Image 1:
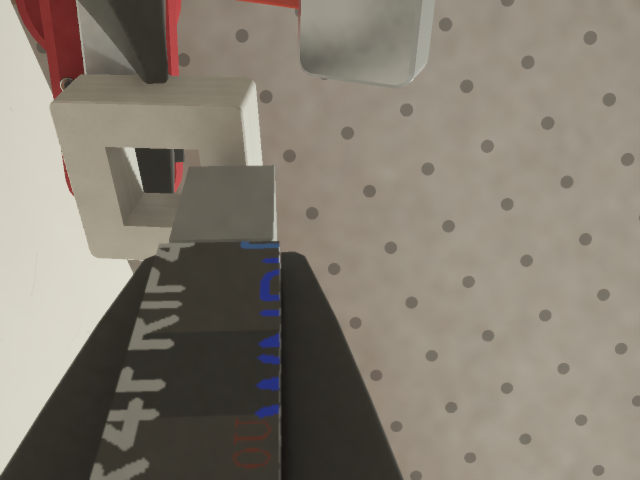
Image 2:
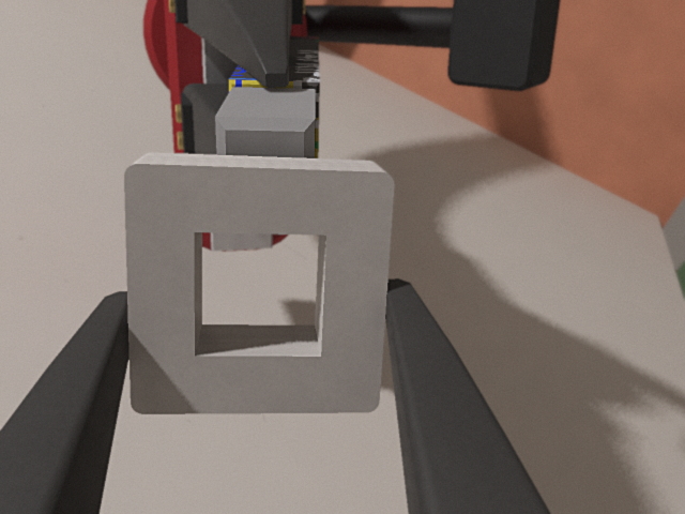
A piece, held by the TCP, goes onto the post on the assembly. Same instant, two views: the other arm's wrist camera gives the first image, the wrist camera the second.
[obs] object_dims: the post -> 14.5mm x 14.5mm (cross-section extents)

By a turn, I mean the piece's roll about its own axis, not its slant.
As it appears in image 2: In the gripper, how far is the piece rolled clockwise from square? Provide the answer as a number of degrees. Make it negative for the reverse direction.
5
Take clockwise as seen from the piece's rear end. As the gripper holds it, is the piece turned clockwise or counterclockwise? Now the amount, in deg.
Clockwise, 5 degrees
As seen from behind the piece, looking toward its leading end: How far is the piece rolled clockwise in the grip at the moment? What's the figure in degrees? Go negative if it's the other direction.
5
